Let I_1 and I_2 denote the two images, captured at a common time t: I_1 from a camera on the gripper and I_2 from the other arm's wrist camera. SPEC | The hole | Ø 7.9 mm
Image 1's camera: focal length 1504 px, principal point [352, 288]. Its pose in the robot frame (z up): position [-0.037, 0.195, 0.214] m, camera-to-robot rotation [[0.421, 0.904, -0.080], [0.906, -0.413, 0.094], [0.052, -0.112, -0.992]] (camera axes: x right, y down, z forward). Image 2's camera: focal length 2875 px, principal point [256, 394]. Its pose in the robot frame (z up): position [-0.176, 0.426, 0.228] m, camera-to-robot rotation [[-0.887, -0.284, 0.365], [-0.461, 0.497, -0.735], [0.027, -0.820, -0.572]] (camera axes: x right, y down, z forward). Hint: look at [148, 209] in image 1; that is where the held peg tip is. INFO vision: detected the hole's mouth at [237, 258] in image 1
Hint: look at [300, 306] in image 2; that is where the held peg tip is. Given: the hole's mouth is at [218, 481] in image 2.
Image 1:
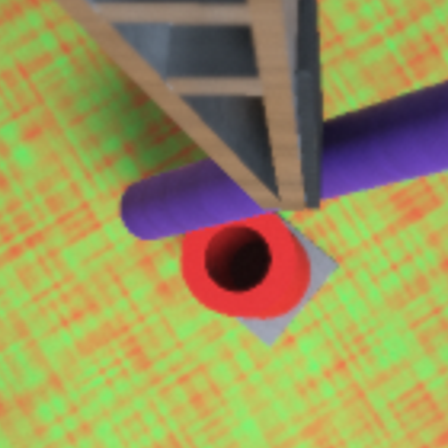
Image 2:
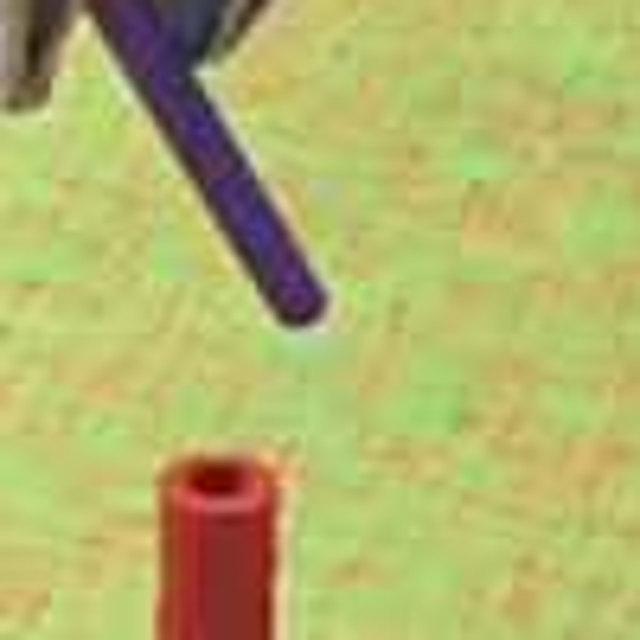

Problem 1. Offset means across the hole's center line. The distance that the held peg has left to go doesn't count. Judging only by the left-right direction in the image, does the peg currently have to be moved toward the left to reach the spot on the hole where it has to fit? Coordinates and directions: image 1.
No
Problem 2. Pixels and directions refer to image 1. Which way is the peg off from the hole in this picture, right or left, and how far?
Left, 7.2 mm
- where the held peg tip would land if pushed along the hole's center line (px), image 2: [293, 477]
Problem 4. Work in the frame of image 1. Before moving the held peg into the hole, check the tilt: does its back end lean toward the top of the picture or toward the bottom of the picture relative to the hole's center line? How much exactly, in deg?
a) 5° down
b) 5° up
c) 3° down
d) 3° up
d
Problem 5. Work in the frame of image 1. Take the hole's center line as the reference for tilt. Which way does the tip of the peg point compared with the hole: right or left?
Left
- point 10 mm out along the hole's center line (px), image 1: [229, 254]
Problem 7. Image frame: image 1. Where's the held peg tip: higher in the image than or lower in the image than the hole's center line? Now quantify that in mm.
higher, 4.0 mm
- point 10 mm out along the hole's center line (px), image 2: [221, 401]
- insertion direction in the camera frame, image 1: [0.02, 0.03, 1.00]
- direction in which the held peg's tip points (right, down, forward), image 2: [0.37, 0.57, 0.73]
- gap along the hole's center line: 21.2 mm
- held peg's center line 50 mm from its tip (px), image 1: [421, 133]
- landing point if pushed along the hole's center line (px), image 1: [176, 224]
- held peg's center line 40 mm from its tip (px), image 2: [152, 60]
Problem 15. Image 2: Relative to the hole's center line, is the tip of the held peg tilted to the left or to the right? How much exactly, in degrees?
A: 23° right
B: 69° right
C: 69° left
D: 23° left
A
